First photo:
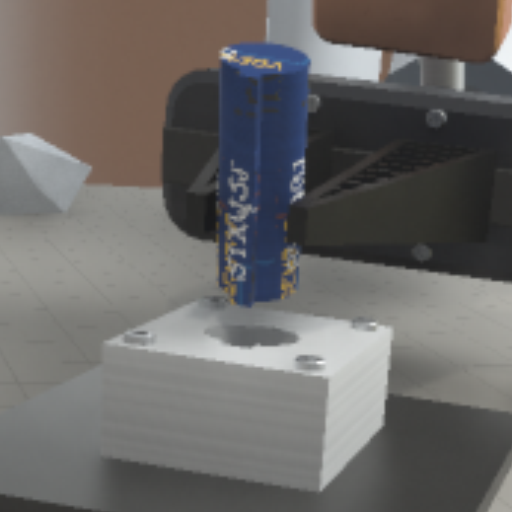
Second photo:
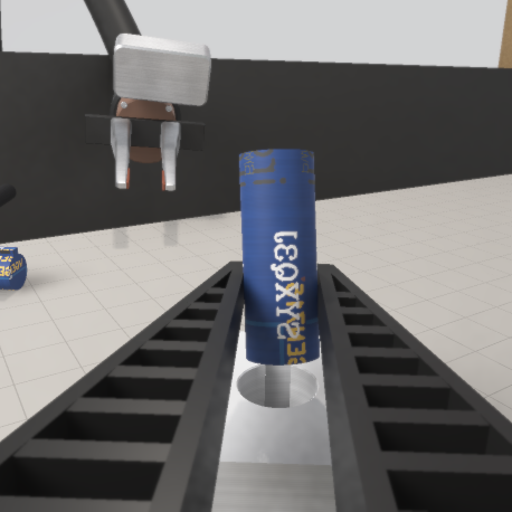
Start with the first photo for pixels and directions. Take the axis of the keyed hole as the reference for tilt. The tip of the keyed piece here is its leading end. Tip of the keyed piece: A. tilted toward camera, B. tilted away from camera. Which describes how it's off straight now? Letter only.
B

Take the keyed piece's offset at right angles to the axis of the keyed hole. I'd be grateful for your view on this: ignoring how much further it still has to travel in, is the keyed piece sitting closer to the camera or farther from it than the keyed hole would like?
farther

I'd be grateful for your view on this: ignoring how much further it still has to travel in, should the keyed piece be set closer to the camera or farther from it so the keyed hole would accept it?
closer
